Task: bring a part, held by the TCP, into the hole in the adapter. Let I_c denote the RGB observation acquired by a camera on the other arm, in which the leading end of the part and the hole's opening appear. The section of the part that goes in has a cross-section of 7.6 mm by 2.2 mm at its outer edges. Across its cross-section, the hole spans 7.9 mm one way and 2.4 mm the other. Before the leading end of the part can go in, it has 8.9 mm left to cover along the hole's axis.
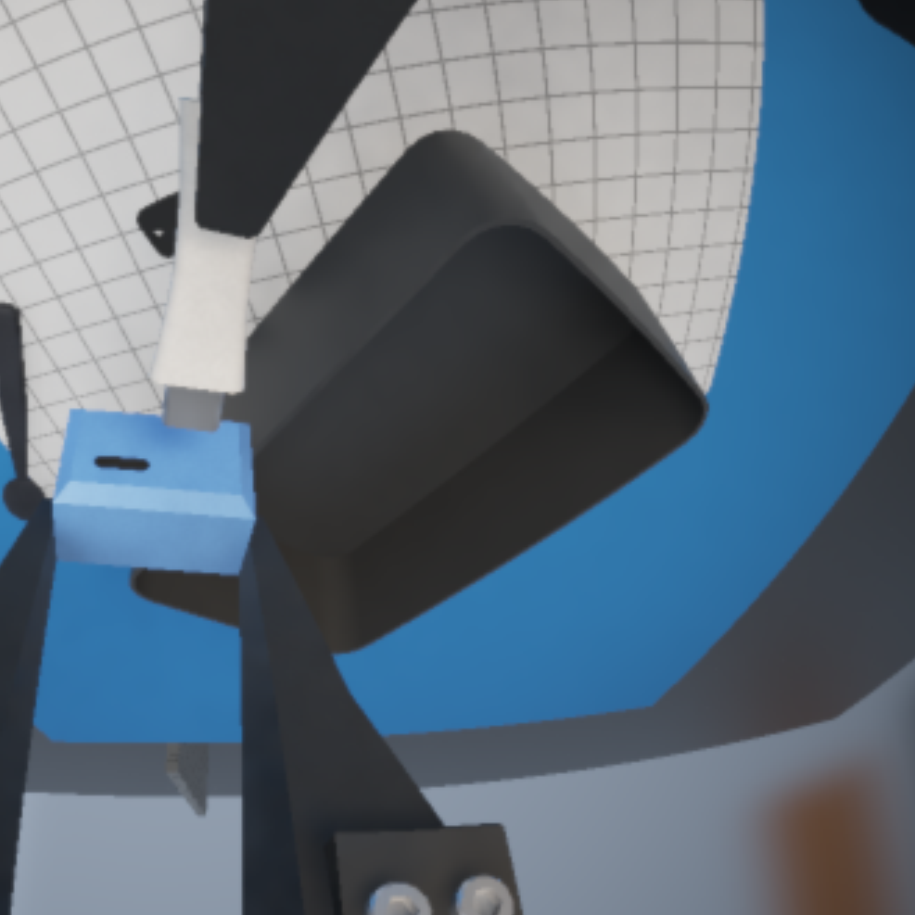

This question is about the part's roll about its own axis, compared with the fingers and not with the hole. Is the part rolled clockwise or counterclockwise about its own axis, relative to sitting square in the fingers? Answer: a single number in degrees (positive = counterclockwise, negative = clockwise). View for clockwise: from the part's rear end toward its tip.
-4
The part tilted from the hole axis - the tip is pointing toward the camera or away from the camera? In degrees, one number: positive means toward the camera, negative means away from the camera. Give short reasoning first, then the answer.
Tip at [190, 425]
20 mm back along its center line: [211, 279]
If it were straight, that would be at [210, 295]
The difference has a component of 19.1 px away from the camera
At about 4.61 px/mm, that's 19.1 / 4.61 = 4.1 mm
Its rear end leans asin(4.1 / 20) = 12° that way, so its tip points toward the camera
So: 12
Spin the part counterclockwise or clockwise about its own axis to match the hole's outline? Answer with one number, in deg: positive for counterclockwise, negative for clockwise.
4
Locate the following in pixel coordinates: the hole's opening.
[121, 463]
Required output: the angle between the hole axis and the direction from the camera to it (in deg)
43
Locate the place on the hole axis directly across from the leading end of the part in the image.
[124, 416]
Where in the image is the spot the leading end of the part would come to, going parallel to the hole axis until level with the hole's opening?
[183, 471]
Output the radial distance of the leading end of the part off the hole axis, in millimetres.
8.6
